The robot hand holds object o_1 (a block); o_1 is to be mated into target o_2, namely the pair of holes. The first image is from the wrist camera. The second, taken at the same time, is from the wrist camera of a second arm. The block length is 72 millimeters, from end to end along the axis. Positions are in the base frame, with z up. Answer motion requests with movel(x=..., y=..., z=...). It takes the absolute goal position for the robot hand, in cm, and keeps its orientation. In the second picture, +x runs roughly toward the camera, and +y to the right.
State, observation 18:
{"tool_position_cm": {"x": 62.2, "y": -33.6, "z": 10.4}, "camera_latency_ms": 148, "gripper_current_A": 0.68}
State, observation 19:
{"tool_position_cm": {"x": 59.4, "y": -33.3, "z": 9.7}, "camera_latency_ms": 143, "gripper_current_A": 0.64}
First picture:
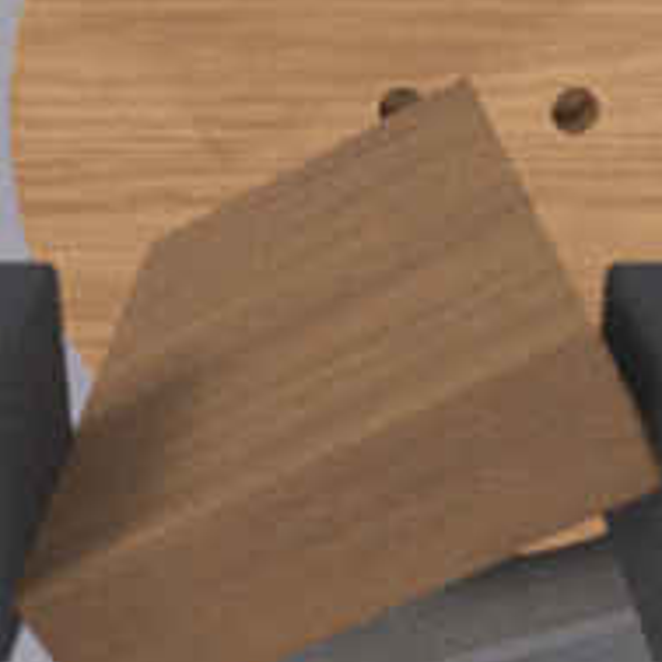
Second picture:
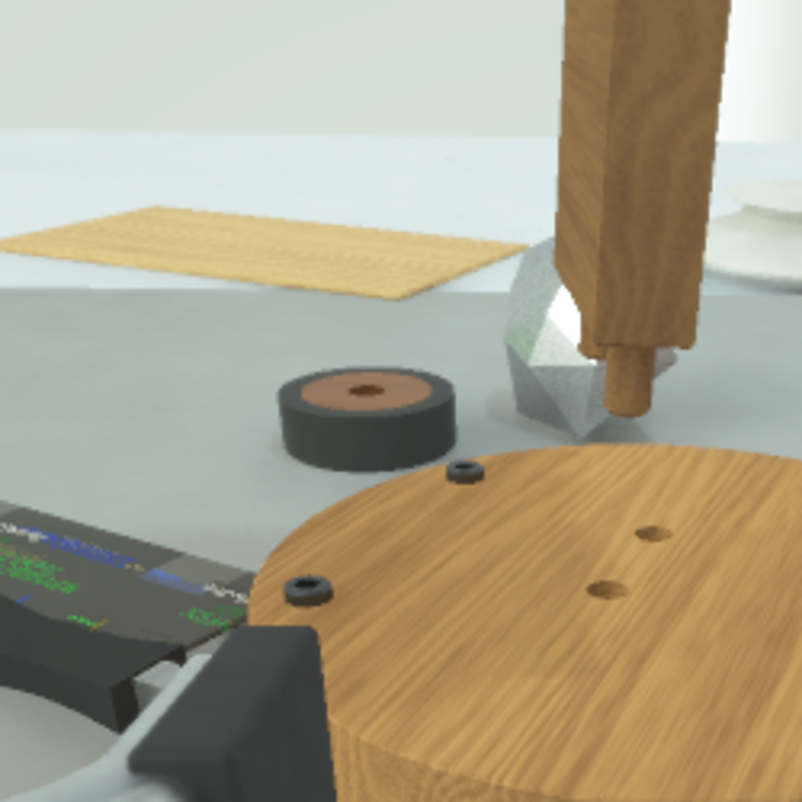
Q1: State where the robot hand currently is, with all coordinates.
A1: {"x": 59.4, "y": -33.3, "z": 9.7}
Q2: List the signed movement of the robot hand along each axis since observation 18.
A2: {"x": -2.8, "y": 0.3, "z": -0.7}
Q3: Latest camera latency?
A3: 143 ms
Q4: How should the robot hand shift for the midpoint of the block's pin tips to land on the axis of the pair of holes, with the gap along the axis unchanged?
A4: movel(x=57.6, y=-32.9, z=9.7)
